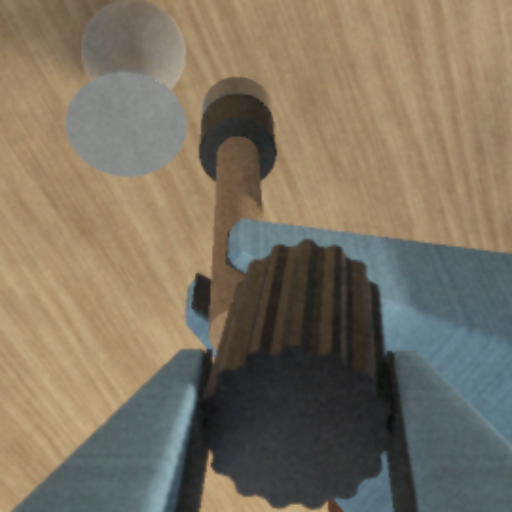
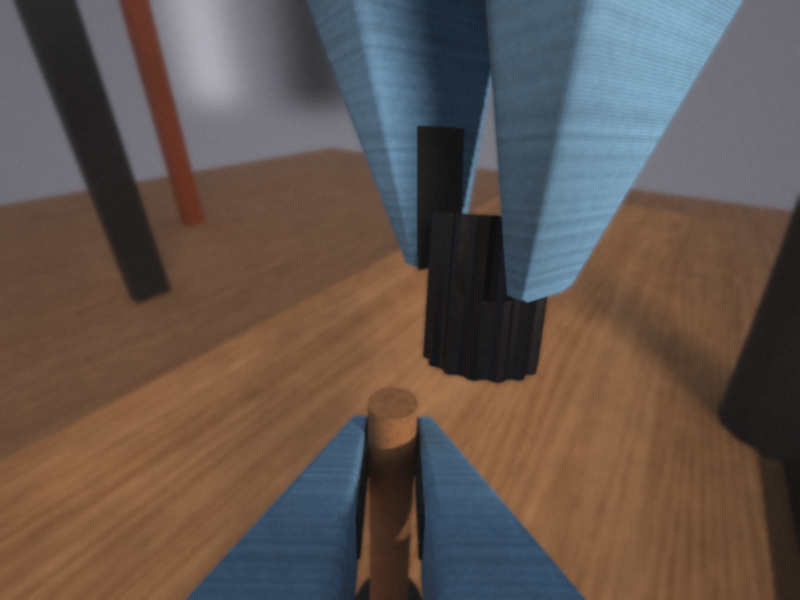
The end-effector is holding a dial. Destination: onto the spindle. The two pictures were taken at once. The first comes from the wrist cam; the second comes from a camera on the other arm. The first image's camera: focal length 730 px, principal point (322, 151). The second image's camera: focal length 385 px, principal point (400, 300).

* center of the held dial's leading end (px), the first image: (307, 307)
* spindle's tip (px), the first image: (240, 333)
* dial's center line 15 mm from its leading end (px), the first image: (299, 385)
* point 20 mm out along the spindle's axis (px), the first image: (241, 453)
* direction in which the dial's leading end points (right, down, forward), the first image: [0.03, -0.30, 0.95]
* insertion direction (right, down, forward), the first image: [-0.11, -0.42, 0.90]
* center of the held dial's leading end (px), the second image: (478, 358)
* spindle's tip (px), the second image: (392, 402)
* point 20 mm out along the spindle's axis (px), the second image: (395, 289)
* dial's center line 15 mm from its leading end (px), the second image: (488, 261)
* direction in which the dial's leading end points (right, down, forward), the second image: [-0.04, 0.97, 0.22]
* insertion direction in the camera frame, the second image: [-0.02, 0.91, 0.40]
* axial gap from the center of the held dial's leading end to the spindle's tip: 9 mm
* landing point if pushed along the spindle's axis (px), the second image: (473, 405)
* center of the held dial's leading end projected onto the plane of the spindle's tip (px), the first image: (301, 264)
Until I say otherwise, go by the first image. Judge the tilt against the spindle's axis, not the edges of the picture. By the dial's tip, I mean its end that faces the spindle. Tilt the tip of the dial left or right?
Left
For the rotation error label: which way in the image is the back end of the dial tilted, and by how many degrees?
Left, 8°
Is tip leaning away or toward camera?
away
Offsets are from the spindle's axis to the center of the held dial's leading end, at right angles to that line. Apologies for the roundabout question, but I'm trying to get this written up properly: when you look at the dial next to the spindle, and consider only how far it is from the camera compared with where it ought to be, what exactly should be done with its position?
Move it farther from the camera
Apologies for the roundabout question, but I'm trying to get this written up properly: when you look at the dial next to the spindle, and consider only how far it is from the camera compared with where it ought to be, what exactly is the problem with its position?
It's too close to the camera
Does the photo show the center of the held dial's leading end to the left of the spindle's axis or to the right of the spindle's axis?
right
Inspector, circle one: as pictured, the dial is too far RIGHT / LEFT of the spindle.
Right
